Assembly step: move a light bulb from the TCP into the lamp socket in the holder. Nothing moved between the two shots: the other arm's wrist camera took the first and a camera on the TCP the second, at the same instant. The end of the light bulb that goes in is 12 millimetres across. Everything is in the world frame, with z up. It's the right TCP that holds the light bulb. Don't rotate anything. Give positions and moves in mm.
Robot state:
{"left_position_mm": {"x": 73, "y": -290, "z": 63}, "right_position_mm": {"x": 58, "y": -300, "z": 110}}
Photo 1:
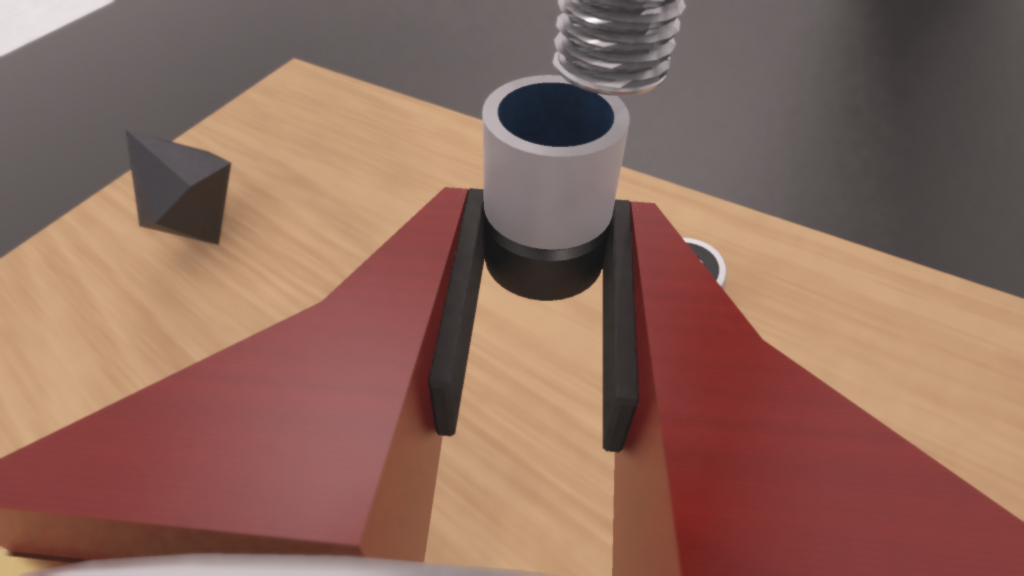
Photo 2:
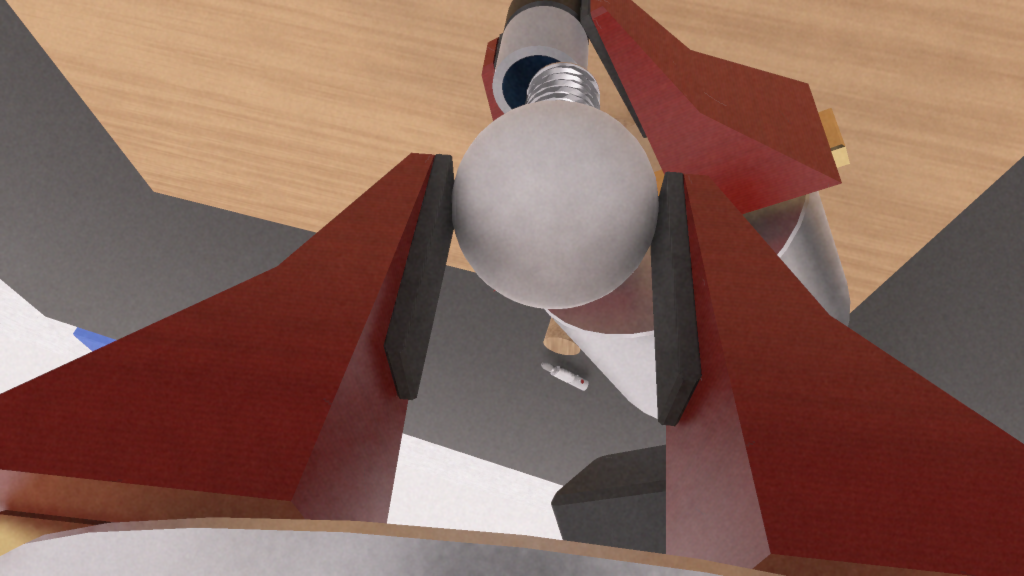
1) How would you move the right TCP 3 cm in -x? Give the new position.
{"x": 28, "y": -300, "z": 110}
